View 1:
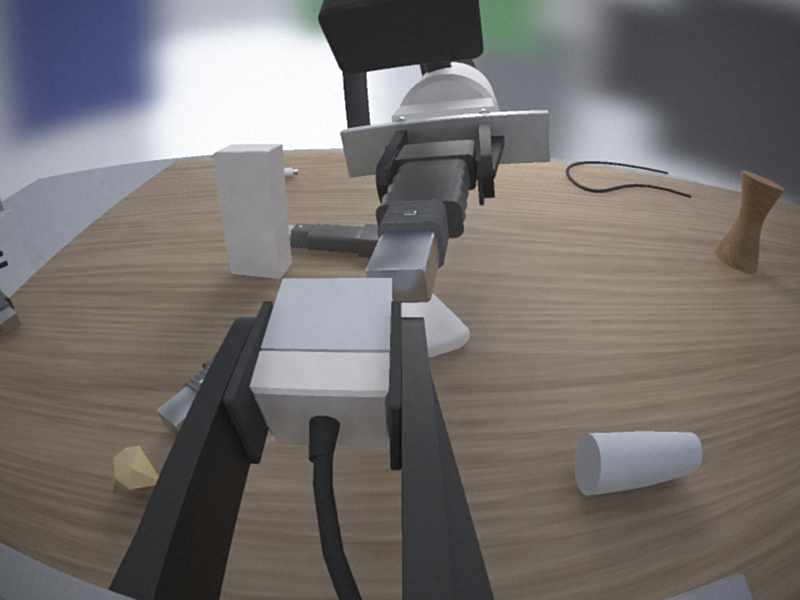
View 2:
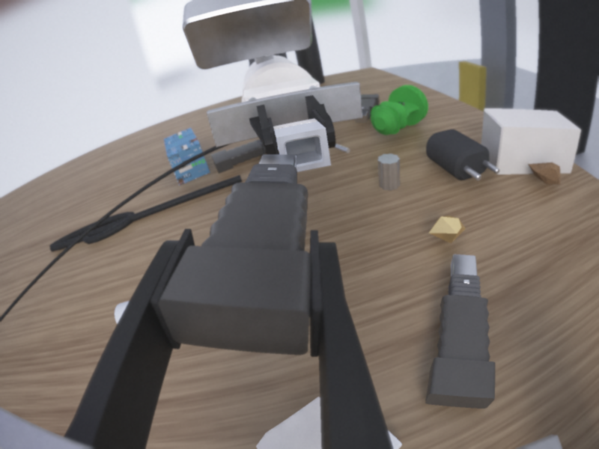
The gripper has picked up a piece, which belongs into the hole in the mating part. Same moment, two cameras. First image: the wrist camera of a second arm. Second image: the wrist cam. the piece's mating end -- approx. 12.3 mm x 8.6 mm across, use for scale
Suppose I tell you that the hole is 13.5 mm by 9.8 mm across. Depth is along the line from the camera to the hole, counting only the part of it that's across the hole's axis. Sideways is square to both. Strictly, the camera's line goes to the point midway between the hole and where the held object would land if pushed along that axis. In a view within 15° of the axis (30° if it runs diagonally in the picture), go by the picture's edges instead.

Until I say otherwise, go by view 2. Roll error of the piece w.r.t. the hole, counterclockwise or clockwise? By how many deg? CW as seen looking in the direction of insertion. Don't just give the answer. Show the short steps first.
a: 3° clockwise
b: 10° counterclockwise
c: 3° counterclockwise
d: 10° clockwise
Across its tip, its midline runs from (263,164) to (295,165)
Matched to the hole, that would run from (264,167) to (295,162)
So it's rolled about 10° clockwise
=> d

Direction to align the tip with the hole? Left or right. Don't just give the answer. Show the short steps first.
Tip at (279,165), hole at (304,151)
Gap along the axis ≈ 7.9 mm
Pushed straight in, it lands at (278,159)
Its miss has a component of 27.1 px left
Scale that way ≈ 2.6 px/mm
Offset = 27.1 / 2.6 = 10.4 mm
=> Right

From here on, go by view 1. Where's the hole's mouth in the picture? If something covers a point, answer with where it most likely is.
(340,311)

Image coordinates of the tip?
(397,286)

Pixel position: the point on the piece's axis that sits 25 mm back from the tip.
(417,225)

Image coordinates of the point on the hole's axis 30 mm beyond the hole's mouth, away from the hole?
(354,224)

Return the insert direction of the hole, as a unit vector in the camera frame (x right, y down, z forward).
[0.00, 0.66, -0.75]

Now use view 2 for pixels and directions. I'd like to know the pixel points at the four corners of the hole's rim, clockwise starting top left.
(284,143), (319,136), (323,159), (289,166)

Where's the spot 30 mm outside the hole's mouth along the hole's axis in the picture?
(319,177)

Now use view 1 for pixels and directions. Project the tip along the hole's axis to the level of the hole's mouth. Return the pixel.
(397,314)
